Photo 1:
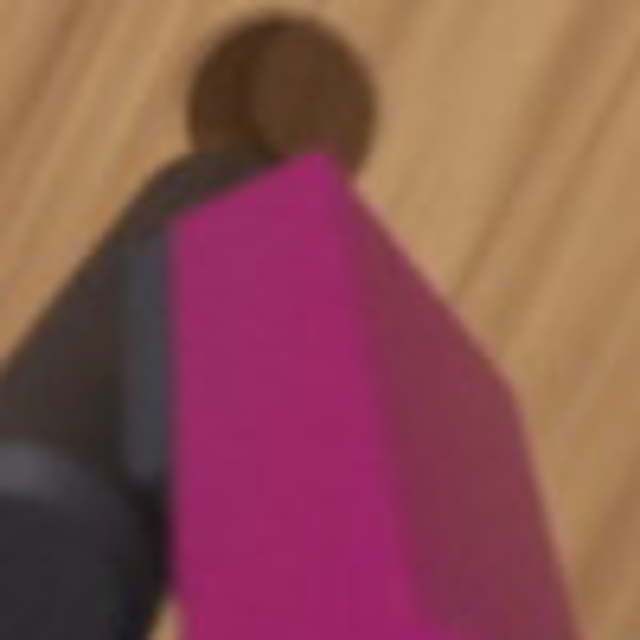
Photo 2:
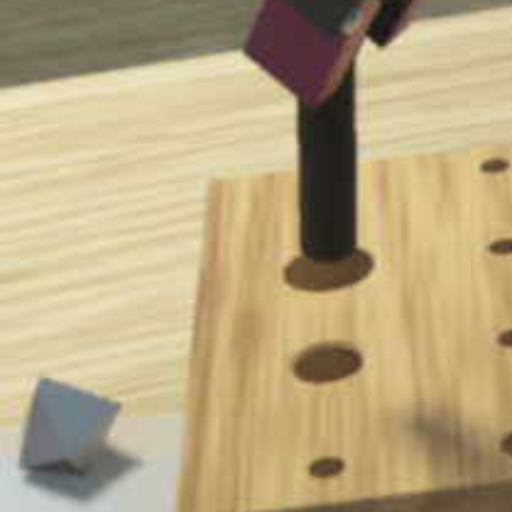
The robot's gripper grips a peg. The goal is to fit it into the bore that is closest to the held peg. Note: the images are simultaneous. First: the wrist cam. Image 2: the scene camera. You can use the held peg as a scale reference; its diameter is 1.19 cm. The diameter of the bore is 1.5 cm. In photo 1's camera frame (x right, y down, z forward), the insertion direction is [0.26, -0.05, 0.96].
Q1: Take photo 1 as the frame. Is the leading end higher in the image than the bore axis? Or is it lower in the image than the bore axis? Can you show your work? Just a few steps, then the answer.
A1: Leading end at (217, 234), bore at (276, 119)
Gap along the axis ≈ 28.0 mm
Pushed straight in, it lands at (305, 184)
Its miss has a component of 64.9 px toward the bottom of the picture
Scale that way ≈ 13.11 px/mm
Offset = 64.9 / 13.11 = 5.0 mm
Answer: Lower

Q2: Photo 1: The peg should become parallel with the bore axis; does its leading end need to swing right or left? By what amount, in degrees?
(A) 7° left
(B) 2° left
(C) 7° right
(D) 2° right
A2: C

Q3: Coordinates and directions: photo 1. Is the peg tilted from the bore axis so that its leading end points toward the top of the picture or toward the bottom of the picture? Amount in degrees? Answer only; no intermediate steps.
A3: 4° up
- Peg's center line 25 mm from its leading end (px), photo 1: (163, 327)
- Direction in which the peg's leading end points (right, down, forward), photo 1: [0.15, -0.12, 0.98]
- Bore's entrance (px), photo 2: (327, 361)
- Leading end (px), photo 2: (328, 252)
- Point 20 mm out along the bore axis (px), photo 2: (313, 280)
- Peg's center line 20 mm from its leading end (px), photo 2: (327, 166)
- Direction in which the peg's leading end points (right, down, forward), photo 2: [-0.04, 0.87, 0.50]
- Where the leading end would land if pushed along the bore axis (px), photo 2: (347, 367)
